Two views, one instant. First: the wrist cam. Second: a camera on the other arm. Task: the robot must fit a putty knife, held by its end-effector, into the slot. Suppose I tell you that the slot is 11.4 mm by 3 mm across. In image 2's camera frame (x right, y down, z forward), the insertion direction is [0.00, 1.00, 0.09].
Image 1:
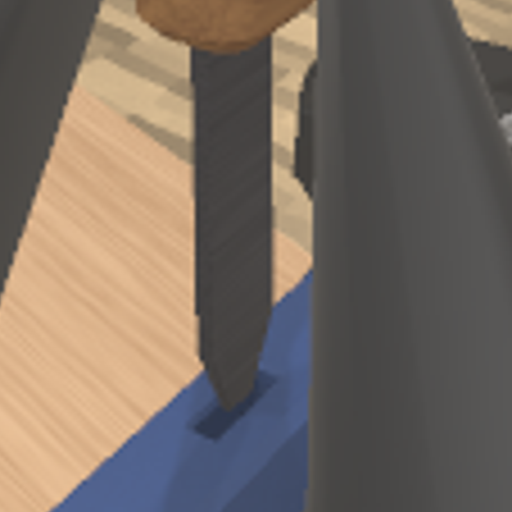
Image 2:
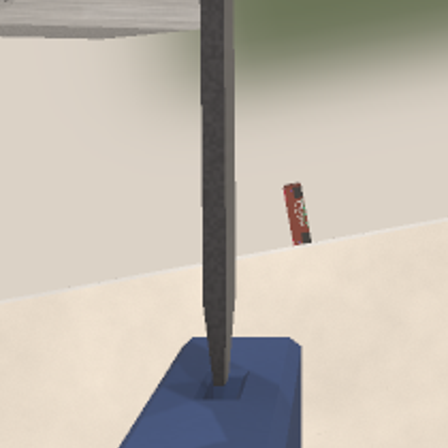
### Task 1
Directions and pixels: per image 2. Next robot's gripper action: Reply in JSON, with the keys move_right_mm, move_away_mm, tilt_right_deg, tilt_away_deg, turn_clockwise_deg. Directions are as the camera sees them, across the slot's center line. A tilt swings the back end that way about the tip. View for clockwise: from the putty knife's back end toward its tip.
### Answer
{"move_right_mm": 0.2, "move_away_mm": -0.2, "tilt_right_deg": 0, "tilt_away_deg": 0, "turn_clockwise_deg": 0}
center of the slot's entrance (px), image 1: x=236, y=398
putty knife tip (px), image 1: x=237, y=399
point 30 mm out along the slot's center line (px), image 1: x=232, y=124
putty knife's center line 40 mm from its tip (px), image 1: x=231, y=28
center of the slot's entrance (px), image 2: x=223, y=383
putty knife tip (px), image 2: x=221, y=381
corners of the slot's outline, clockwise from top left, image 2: x=213, y=370, x=243, y=370, x=234, y=398, x=200, y=398
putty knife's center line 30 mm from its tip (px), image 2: x=218, y=61
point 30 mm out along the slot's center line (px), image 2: x=220, y=62
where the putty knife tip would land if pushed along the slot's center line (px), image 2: x=221, y=383
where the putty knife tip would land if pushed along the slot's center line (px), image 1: x=237, y=400
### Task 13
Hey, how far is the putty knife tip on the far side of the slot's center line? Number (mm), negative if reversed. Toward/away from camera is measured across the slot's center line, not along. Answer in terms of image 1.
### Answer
-0.3
